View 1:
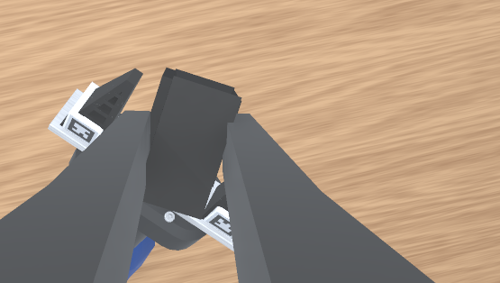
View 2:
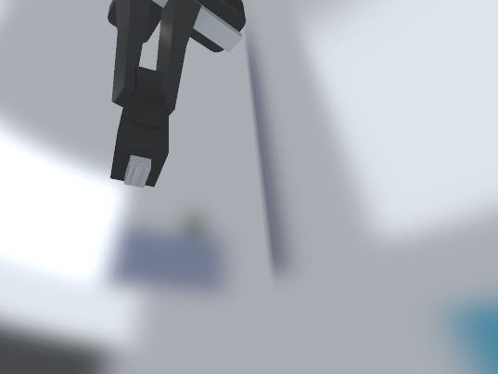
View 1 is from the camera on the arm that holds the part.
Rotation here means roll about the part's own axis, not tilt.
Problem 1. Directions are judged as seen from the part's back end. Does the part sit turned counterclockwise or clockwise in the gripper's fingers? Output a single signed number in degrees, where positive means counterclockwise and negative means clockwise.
-16
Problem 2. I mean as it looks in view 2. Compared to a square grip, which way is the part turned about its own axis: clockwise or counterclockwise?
Counterclockwise
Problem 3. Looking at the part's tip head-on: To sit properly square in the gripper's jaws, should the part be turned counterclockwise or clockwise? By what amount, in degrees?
16° clockwise
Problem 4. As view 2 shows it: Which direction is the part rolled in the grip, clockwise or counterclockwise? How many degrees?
16° counterclockwise
